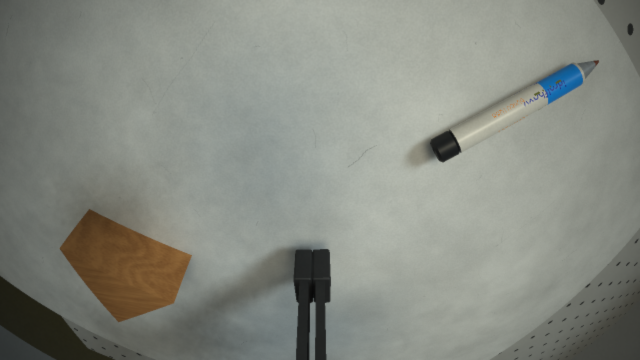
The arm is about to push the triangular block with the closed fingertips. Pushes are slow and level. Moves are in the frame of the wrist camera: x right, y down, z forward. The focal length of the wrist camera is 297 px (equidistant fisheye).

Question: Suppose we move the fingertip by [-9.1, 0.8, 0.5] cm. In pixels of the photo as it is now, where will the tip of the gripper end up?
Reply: [144, 264]

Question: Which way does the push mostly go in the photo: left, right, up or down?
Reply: left

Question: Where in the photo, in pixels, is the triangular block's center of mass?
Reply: [125, 272]

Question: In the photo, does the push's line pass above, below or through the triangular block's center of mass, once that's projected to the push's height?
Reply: Through it

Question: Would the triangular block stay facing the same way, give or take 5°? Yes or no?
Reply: Yes
